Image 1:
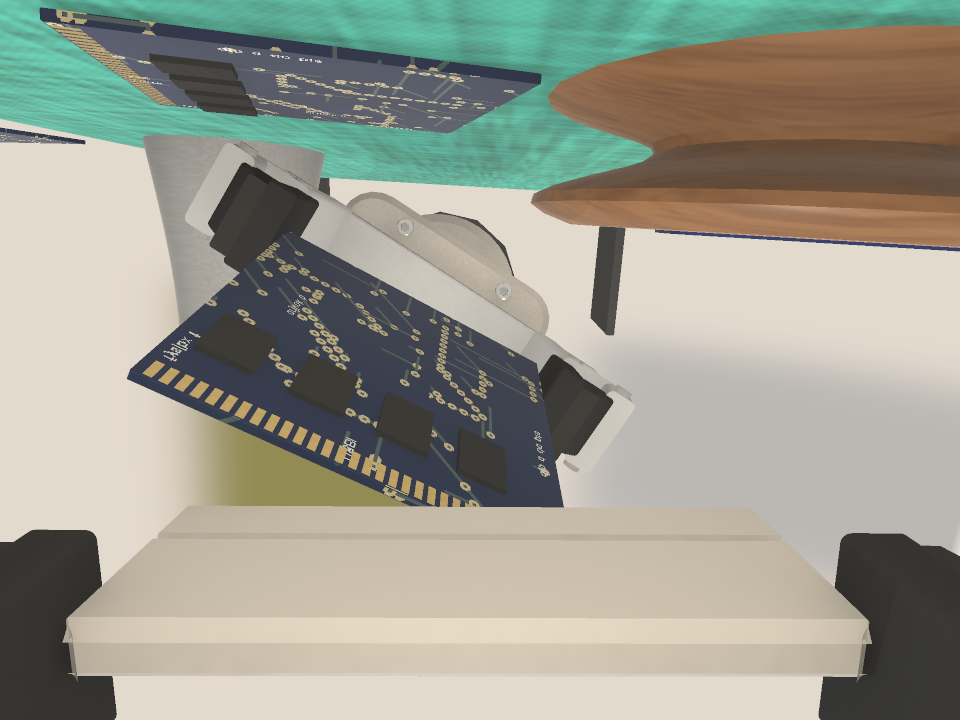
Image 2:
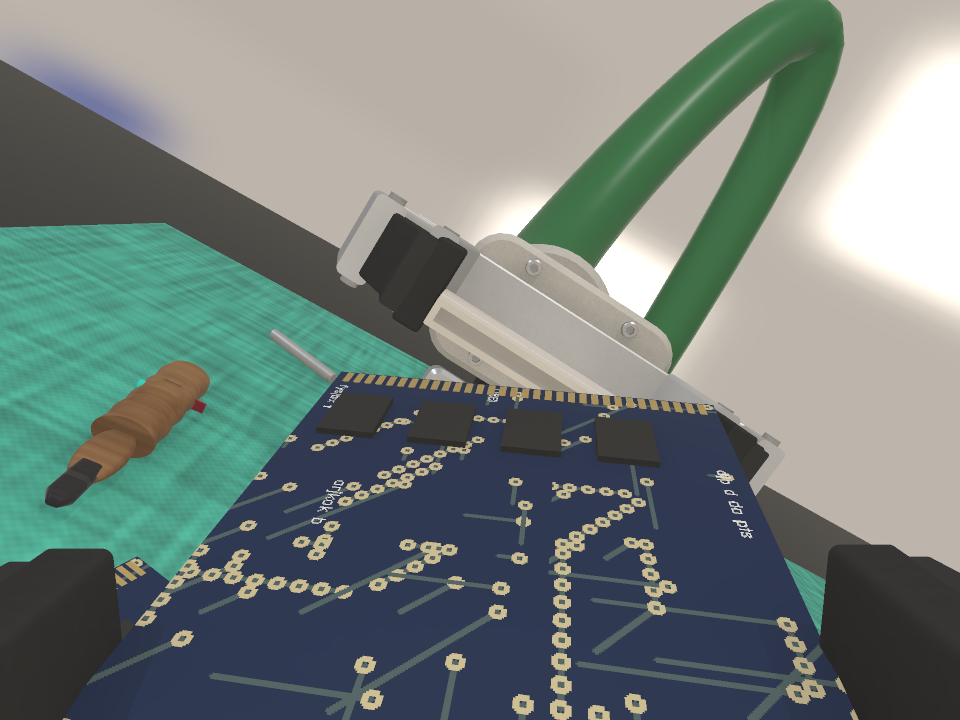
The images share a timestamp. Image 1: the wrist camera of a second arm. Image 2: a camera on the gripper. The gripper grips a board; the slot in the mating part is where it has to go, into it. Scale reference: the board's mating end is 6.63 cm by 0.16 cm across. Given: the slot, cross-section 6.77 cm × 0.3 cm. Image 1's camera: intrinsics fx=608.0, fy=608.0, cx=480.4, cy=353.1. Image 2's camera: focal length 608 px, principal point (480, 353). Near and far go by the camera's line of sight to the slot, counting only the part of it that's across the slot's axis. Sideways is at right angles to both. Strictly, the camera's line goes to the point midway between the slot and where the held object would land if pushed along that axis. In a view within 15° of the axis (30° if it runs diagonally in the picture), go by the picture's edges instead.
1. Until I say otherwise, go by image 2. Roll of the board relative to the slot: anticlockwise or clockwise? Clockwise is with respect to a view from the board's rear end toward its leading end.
Anticlockwise
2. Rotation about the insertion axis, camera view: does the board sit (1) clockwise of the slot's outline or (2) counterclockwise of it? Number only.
2
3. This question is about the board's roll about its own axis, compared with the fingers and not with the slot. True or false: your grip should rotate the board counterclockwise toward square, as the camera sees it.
True
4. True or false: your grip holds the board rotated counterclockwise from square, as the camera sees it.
False
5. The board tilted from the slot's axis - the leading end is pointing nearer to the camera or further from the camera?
Nearer
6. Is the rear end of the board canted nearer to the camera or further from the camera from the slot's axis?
Further
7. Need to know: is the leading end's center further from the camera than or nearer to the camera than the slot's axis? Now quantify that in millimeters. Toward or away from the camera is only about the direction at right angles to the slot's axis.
10.3 mm nearer
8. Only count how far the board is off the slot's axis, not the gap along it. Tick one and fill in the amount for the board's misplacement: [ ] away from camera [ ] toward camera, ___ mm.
Toward camera, 10.3 mm
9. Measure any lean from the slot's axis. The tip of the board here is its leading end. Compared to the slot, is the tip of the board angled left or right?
Right.
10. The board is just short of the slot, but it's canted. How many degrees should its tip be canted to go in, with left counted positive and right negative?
+13°
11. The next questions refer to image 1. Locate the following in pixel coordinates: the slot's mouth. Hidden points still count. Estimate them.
(471, 528)
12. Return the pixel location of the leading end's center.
(369, 483)
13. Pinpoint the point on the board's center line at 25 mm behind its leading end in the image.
(393, 393)
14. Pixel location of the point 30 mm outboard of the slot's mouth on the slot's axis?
(472, 447)
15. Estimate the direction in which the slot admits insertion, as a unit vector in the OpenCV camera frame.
[0.01, 0.18, -0.98]
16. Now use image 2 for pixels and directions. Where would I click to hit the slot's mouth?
(586, 407)
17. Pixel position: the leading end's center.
(521, 391)
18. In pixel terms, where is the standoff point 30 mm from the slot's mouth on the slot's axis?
(623, 463)
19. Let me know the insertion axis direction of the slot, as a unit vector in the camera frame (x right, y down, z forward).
[0.00, -0.18, 0.98]
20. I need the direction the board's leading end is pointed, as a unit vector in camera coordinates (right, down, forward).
[0.13, -0.39, 0.91]
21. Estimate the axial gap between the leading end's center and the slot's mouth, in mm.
7.2
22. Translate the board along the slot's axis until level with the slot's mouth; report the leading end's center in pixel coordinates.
(518, 382)
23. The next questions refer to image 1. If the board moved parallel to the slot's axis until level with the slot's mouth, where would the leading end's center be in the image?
(360, 506)
